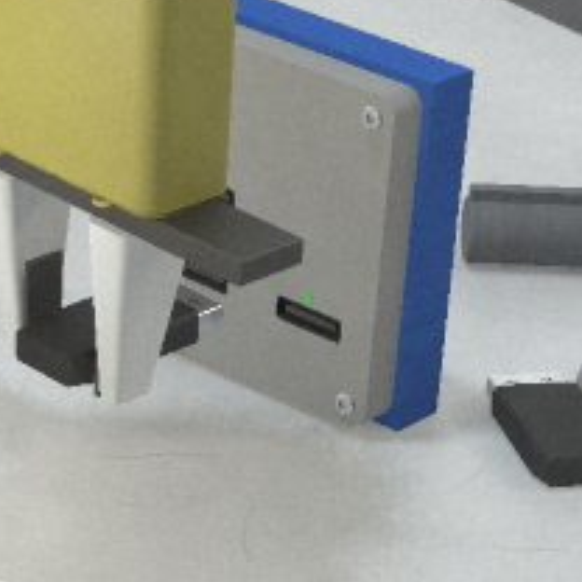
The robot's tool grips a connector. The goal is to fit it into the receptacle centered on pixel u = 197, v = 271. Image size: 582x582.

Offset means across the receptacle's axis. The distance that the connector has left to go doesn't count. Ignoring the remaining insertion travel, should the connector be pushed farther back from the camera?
Yes.
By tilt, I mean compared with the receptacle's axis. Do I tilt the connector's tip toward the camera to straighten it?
No.
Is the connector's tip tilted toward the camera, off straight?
Yes.
